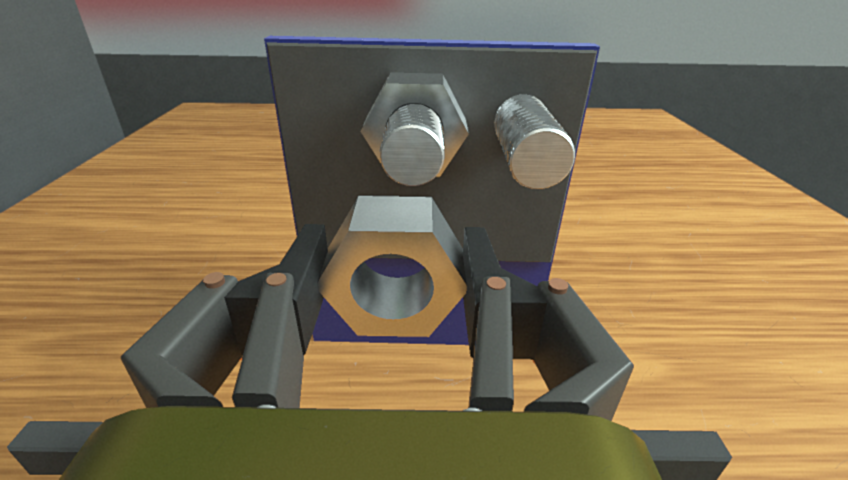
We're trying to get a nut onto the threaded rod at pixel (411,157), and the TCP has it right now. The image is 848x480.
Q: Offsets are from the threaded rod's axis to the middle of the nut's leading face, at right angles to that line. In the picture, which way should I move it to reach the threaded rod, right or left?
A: right
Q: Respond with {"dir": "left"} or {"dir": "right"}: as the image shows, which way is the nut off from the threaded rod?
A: {"dir": "left"}
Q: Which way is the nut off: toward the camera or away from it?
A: Away from the camera, 20.8 mm.
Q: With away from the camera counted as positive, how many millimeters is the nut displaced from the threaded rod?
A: 20.8 mm
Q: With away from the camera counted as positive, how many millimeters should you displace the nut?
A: -20.8 mm
